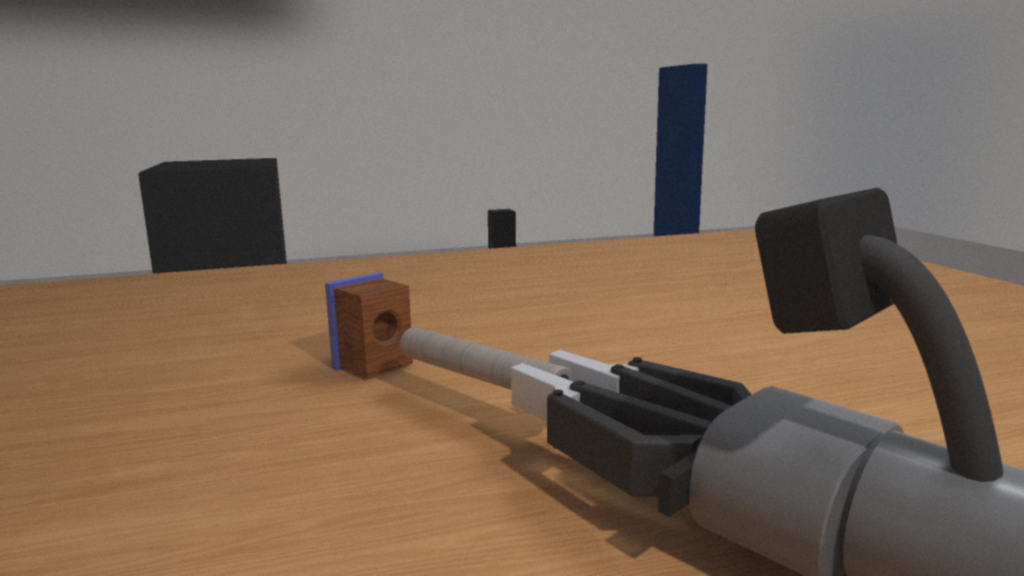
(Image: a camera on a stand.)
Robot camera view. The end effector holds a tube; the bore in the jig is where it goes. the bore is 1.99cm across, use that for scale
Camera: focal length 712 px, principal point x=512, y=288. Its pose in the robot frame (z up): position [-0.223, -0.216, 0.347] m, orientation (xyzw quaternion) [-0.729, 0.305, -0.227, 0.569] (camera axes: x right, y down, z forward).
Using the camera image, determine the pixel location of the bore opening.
x=386, y=327
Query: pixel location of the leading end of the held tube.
x=412, y=342
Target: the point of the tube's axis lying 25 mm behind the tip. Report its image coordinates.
x=438, y=350
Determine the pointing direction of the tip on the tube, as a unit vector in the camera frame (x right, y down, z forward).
[-0.72, -0.13, 0.68]
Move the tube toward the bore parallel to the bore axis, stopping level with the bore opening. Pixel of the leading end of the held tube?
x=380, y=331
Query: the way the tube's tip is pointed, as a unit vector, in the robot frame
[-0.02, 1.00, -0.03]
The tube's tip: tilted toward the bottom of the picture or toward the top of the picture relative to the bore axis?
down
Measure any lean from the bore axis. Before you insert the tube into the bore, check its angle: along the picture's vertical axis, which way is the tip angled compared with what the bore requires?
Down
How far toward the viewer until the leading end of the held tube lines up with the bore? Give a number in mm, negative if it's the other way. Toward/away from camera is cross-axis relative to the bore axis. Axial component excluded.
-3.6
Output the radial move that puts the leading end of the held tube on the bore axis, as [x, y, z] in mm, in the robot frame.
[4.8, 0.0, 1.2]
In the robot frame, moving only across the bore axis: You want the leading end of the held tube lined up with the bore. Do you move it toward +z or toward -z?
+z
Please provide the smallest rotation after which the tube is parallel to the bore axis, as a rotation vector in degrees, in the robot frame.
[2, 0, -1]
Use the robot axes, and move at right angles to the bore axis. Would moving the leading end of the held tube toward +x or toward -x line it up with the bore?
+x
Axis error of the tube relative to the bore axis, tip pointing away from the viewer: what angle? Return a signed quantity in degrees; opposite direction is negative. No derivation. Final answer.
0
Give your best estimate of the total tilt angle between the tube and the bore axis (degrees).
2 degrees
